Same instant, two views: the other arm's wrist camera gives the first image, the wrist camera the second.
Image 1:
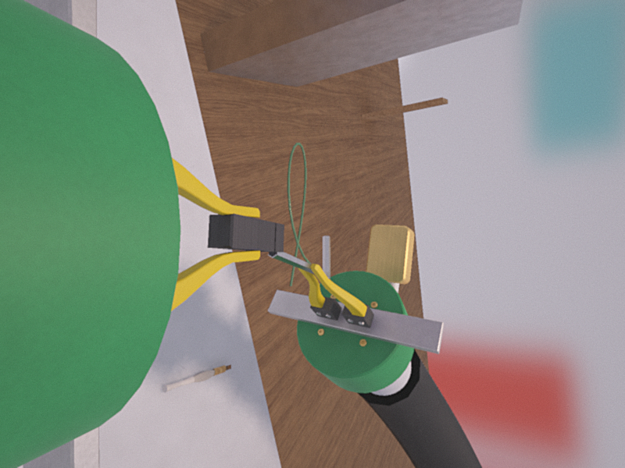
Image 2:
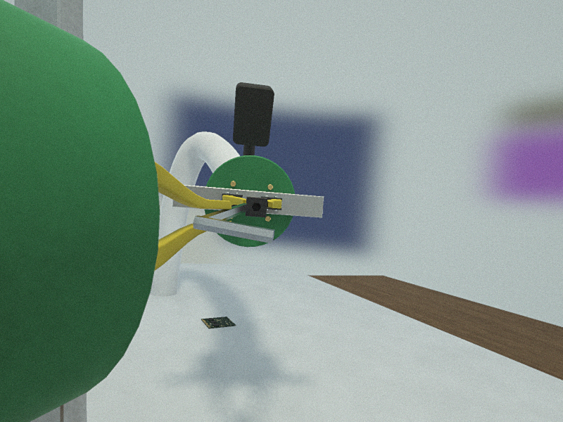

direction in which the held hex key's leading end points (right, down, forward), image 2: [0.09, -0.09, 0.99]
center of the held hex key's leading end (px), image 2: (245, 207)
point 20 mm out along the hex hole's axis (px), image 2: (256, 208)
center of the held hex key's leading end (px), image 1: (272, 252)
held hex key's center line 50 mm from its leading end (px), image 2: (222, 215)
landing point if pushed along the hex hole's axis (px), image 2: (245, 206)
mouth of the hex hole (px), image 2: (256, 207)
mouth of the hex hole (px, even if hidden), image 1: (273, 238)
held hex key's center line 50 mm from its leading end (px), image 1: (312, 269)
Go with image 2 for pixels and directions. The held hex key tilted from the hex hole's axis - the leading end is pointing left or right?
right
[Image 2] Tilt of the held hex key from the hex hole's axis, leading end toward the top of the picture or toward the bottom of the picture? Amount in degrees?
up, 3°
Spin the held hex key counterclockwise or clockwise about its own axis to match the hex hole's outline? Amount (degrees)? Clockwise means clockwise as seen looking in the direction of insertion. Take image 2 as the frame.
counterclockwise, 5°
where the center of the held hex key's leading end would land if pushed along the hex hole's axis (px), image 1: (272, 252)
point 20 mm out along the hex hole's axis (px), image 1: (294, 241)
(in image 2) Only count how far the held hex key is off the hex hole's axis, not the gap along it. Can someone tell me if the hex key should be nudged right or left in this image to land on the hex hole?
It should be nudged right.
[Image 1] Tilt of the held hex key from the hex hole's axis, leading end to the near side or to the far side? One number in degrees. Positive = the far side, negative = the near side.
-3
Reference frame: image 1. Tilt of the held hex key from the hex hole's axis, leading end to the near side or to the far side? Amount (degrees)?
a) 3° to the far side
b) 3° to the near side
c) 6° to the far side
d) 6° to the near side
b
